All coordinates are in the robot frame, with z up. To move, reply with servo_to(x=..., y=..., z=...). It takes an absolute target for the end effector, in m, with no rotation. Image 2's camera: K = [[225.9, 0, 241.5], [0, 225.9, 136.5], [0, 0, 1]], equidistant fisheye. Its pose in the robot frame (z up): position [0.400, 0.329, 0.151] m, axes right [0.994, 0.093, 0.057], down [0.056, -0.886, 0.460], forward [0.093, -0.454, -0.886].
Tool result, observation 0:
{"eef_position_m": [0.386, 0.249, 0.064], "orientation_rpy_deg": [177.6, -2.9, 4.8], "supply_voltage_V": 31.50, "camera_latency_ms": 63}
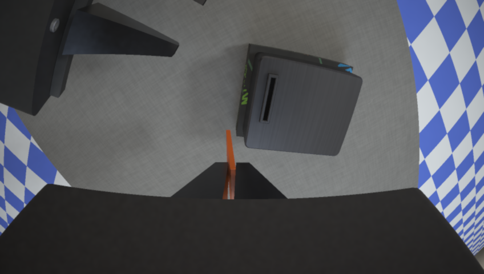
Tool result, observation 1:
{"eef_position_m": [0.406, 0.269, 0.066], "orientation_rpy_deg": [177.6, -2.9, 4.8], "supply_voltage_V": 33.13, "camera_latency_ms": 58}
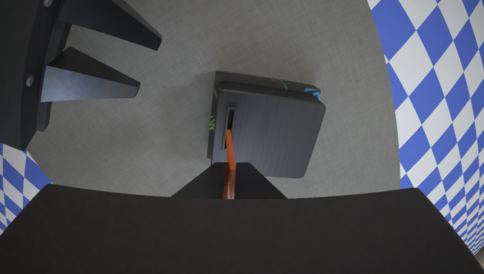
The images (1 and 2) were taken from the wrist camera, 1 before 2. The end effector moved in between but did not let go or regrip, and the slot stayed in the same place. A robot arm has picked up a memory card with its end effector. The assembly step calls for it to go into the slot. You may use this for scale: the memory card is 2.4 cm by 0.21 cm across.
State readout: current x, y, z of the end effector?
[0.406, 0.269, 0.066]
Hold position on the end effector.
servo_to(x=0.406, y=0.269, z=0.066)
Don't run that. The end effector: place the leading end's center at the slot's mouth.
servo_to(x=0.406, y=0.275, z=0.054)
